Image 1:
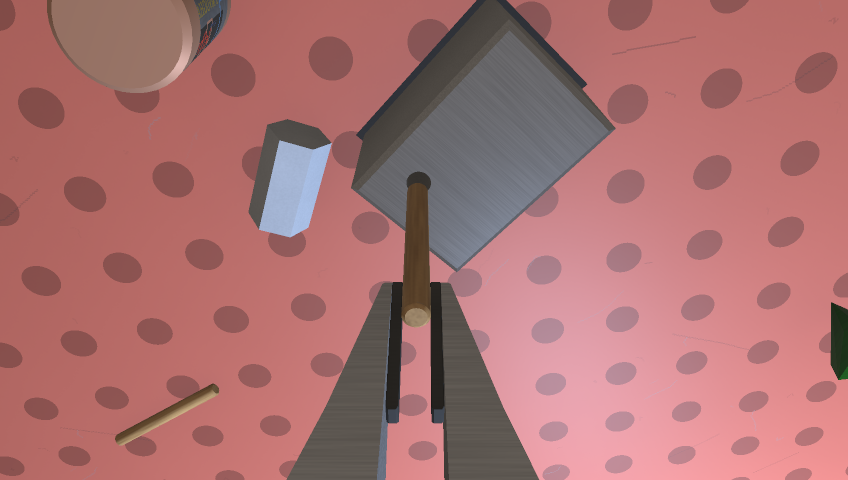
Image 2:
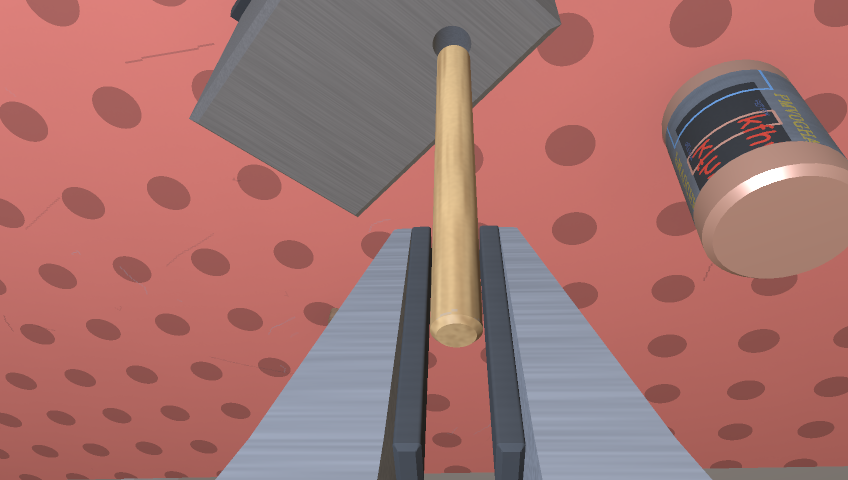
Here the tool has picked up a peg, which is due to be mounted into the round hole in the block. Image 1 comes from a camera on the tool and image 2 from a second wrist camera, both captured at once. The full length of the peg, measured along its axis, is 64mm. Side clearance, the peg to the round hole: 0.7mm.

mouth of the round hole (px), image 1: x=418, y=183
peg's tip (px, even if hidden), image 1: x=417, y=191
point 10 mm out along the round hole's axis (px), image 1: x=418, y=196
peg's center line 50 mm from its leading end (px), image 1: x=416, y=280
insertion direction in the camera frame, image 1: [0.00, -0.48, 0.88]
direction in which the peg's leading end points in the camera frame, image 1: [0.00, -0.48, 0.88]
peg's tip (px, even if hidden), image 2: x=453, y=58
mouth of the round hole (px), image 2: x=451, y=44
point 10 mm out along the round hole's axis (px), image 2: x=452, y=70
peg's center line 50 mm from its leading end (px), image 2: x=455, y=247
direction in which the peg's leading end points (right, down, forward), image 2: [0.03, -0.71, 0.70]
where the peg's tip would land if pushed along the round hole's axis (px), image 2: x=453, y=43
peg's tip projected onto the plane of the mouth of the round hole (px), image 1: x=417, y=183
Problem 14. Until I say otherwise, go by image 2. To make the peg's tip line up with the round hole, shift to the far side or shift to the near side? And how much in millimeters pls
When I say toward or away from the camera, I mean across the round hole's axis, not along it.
far side, 0.2 mm
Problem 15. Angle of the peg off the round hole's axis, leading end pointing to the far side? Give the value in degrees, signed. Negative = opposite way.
0
